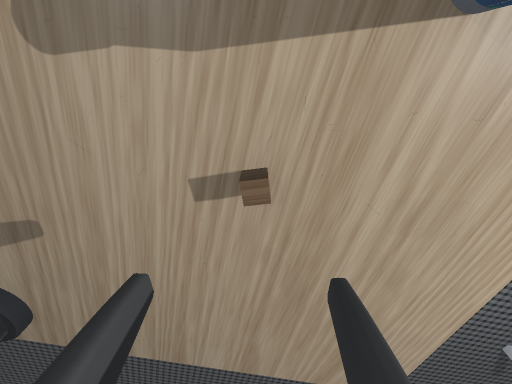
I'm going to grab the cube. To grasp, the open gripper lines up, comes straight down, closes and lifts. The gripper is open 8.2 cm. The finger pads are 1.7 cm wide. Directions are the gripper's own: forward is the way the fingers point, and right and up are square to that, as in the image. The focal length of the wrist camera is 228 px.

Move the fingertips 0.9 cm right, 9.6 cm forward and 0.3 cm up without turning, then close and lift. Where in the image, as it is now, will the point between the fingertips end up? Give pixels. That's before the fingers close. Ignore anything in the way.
(260, 187)

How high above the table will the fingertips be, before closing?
1.3 cm

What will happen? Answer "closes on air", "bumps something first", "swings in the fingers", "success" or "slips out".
success

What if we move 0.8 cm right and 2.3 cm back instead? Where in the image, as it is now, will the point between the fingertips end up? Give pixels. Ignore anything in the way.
(255, 338)

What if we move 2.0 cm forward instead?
(242, 255)

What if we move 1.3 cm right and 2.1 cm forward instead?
(266, 253)

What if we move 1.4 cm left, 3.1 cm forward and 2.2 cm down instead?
(223, 268)

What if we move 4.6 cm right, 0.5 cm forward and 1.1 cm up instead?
(342, 262)

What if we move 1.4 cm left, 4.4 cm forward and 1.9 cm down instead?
(225, 250)

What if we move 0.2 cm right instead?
(242, 286)
